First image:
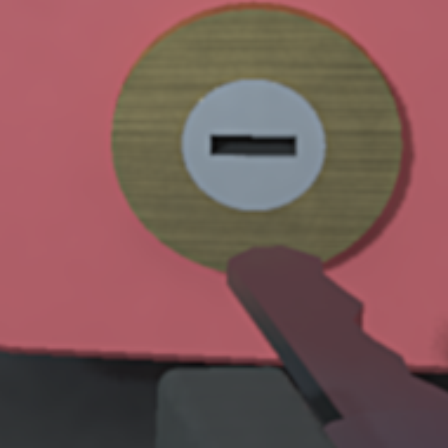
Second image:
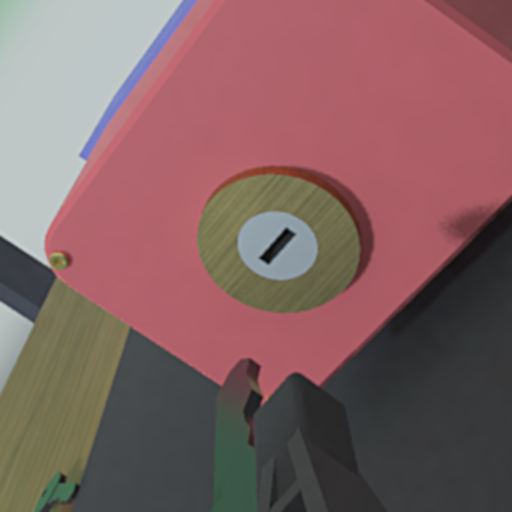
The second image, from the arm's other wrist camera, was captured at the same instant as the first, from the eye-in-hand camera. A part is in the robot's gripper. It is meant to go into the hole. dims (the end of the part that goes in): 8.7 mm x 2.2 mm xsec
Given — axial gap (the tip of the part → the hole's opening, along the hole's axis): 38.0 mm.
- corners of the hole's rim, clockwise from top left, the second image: [286, 226], [296, 233], [268, 265], [258, 258]

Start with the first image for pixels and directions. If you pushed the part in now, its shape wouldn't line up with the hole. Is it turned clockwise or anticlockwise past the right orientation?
It's turned clockwise past it.

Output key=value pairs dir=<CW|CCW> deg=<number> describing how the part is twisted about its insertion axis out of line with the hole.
dir=CW deg=3
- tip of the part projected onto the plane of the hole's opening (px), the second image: [270, 234]
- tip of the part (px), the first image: [267, 257]
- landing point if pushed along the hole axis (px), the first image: [264, 124]
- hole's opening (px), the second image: [277, 246]
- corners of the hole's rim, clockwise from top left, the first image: [209, 134], [296, 135], [296, 156], [209, 155]

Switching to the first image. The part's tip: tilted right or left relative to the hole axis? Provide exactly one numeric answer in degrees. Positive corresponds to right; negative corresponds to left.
-16

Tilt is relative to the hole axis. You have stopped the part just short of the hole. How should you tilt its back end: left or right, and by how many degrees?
Left, 16°

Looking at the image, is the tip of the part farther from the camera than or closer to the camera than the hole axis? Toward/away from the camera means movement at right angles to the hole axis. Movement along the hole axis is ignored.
closer

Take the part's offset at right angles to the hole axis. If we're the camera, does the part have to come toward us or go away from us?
away from us
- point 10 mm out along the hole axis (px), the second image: [270, 277]

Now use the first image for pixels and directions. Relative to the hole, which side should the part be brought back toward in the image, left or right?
Left

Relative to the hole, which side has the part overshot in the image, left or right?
Right
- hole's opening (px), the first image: [252, 145]
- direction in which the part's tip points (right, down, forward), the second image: [0.02, -0.22, 0.98]

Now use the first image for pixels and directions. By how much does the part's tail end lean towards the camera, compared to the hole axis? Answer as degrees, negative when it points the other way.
0
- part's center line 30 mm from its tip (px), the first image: [396, 416]
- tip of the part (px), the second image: [240, 369]
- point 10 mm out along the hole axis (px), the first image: [252, 176]

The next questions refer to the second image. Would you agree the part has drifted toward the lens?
Yes

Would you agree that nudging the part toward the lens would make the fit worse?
Yes
